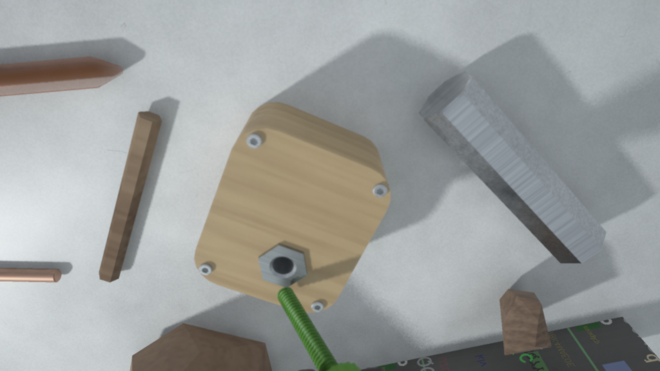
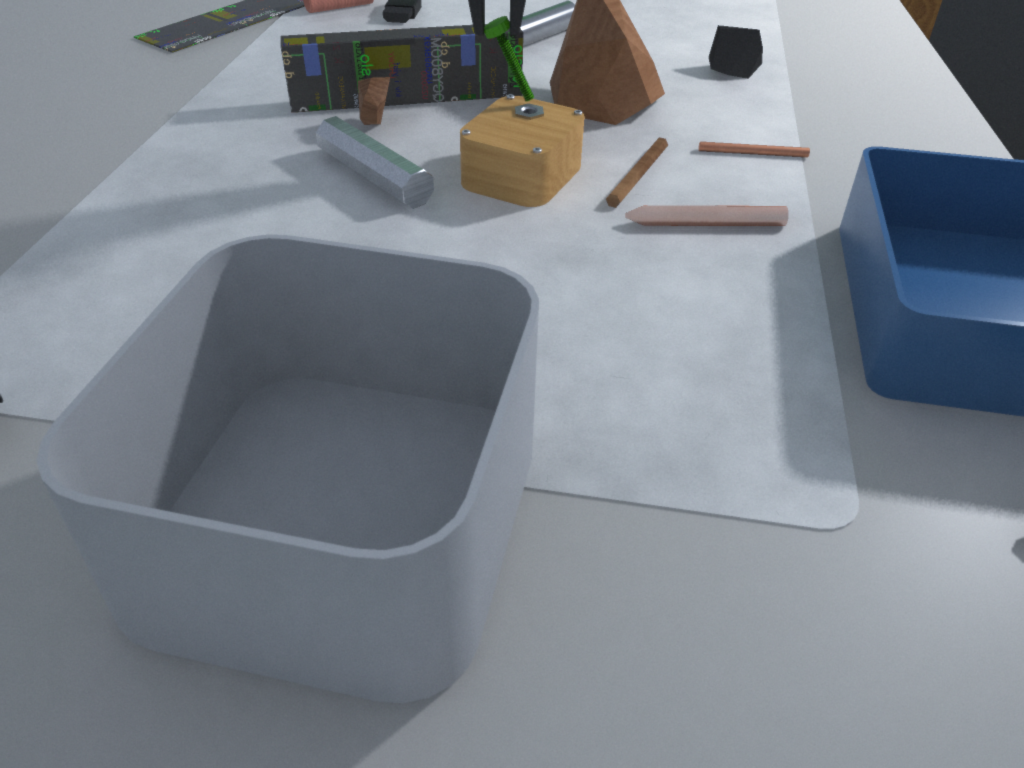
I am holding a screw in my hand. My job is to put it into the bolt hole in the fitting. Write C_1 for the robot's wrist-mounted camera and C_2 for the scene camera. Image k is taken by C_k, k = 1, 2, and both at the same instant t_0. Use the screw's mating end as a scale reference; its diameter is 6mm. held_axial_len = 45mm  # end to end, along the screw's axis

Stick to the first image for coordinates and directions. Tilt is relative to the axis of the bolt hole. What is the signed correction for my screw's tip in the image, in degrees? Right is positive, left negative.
26°
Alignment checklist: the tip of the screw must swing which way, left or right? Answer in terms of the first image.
right
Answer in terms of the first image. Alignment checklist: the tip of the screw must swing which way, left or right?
right
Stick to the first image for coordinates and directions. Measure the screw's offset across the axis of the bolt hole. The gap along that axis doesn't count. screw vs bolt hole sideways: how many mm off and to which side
1.9 mm, right
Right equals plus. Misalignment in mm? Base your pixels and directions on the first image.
1.9 mm
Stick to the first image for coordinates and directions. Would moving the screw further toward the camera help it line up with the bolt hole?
Yes
